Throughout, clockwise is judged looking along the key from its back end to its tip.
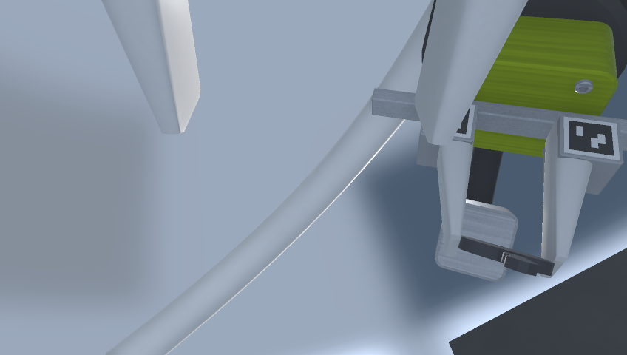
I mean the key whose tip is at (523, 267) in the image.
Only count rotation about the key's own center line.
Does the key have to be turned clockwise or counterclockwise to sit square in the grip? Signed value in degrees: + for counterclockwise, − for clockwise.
-4
